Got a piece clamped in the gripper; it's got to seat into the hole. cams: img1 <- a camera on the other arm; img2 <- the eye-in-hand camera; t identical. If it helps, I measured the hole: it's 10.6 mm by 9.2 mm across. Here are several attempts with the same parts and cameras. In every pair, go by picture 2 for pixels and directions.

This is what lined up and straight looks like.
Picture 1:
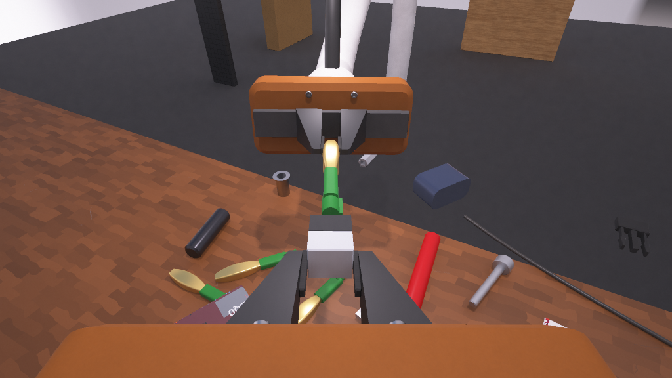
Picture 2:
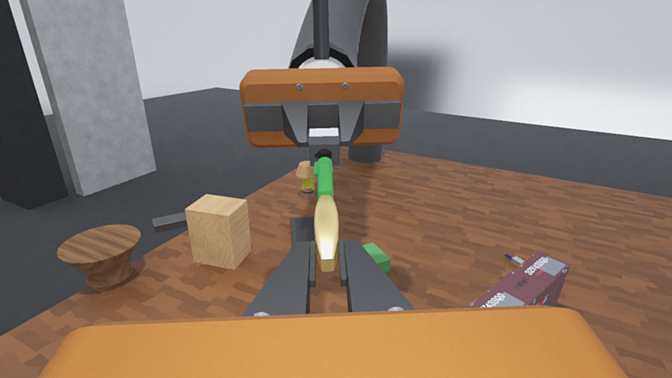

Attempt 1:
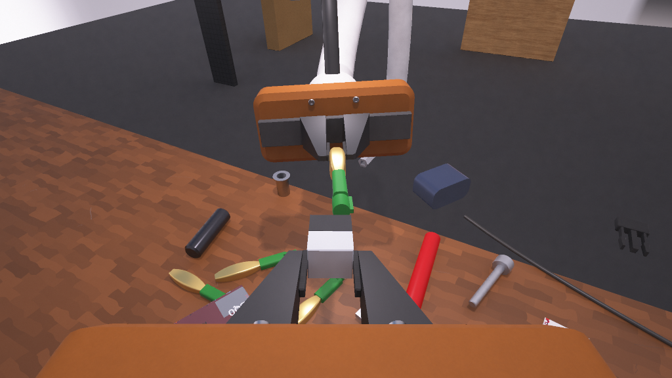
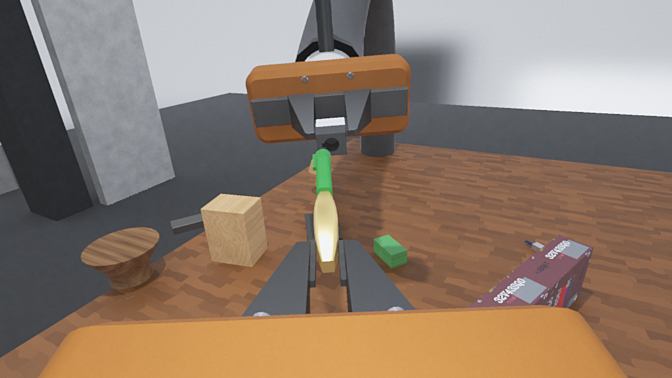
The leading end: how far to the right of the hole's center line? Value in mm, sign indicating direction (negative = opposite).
-5

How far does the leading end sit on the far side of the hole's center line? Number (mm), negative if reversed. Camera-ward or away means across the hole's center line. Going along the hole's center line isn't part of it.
0
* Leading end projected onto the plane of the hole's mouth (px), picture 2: [322, 145]
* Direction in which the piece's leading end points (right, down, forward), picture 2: [-0.05, -0.59, 0.80]
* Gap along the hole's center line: 13 mm

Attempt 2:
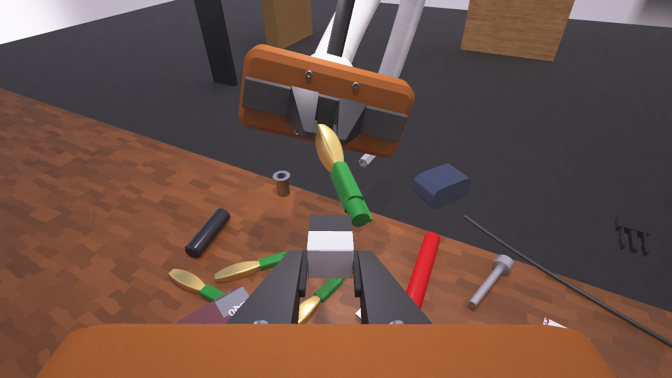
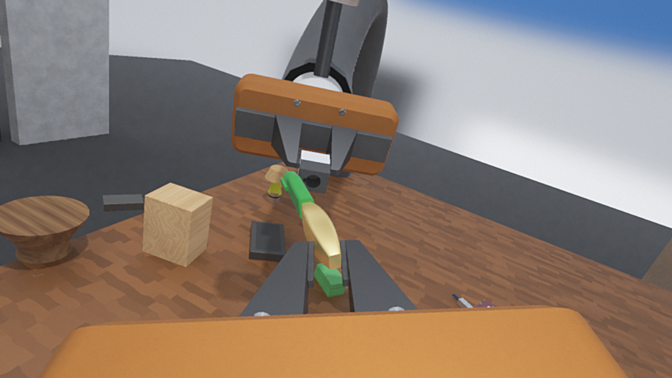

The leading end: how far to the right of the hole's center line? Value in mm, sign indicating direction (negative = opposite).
-14

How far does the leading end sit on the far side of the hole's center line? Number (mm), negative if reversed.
-3
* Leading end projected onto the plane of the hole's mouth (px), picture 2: [290, 174]
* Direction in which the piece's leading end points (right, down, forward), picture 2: [-0.32, -0.41, 0.85]
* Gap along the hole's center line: 4 mm
